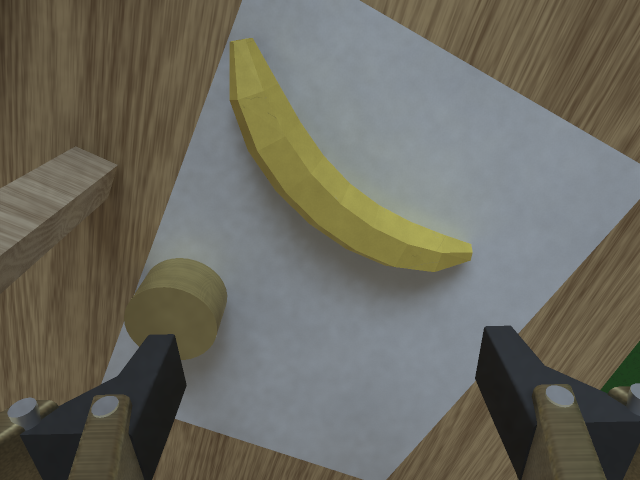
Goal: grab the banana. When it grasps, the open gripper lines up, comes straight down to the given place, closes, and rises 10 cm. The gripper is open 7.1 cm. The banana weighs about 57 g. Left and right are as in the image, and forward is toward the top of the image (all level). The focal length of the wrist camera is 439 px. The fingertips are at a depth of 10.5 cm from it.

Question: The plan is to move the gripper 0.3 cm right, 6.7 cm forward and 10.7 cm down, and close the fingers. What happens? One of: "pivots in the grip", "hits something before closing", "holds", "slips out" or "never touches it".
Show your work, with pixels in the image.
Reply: Open fingertips: (241, 31) and (427, 24)
Their height above the table: 1.7 cm
Way in: clear.
Between the pads: nothing. They close 0.6 cm short of it.
Answer: never touches it

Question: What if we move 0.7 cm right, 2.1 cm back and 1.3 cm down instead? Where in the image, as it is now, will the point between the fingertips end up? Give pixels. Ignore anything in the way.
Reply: (352, 382)

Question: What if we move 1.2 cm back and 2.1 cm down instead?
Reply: (327, 337)

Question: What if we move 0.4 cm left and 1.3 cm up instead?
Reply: (313, 401)

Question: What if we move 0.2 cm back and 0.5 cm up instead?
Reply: (329, 380)

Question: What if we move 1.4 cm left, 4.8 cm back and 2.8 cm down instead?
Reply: (286, 406)

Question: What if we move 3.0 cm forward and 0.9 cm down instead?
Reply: (330, 228)
